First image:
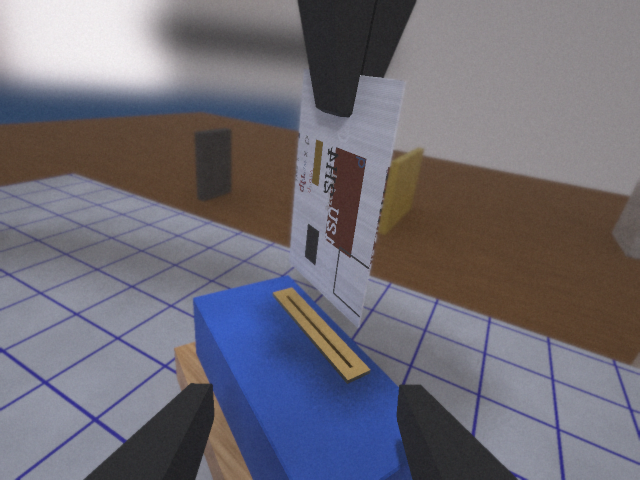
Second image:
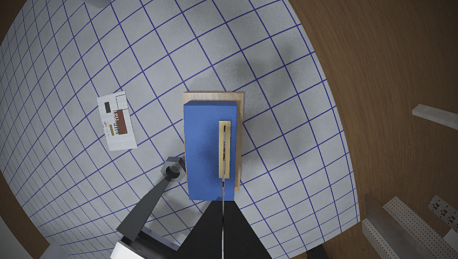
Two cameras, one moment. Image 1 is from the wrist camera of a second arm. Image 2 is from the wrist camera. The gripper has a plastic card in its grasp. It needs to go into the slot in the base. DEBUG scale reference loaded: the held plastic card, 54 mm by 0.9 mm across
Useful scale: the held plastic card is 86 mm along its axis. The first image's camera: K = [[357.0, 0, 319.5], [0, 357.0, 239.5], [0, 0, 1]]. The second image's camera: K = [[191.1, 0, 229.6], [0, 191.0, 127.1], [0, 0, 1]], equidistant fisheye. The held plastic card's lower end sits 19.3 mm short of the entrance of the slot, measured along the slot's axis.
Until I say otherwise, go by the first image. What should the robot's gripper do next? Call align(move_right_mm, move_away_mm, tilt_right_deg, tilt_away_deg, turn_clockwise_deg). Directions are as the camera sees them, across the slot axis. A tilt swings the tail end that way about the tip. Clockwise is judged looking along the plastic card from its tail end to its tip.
align(0.0, 0.0, 0, 0, 0)
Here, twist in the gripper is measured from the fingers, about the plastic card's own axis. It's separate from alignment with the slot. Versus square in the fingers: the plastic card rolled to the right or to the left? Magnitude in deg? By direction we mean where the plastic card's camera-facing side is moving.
0°
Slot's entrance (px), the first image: (315, 326)
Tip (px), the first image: (319, 291)
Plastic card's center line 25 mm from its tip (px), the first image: (326, 239)
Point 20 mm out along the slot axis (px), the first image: (319, 289)
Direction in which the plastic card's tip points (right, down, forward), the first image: [-0.10, 0.90, 0.43]
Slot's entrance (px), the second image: (224, 151)
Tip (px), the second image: (224, 158)
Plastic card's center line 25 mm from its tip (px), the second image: (223, 171)
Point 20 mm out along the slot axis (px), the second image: (224, 159)
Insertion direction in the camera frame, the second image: [-0.02, -0.26, 0.97]
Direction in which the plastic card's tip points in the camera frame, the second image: [-0.02, -0.26, 0.97]
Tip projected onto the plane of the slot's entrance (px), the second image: (224, 151)
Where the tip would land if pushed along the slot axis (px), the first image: (315, 326)
